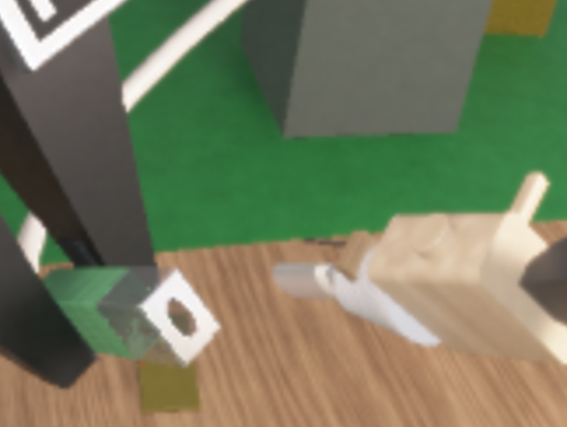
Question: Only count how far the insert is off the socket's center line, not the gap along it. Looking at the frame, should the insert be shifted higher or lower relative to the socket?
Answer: Lower
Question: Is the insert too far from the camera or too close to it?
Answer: Too far from the camera, by 1.8 mm.
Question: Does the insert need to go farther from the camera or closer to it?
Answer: Closer to the camera, by 1.8 mm.
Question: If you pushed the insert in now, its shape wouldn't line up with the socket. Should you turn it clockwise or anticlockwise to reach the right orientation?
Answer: Turn it clockwise.
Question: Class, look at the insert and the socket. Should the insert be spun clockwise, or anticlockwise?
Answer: clockwise
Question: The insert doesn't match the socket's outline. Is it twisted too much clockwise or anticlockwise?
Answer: anticlockwise
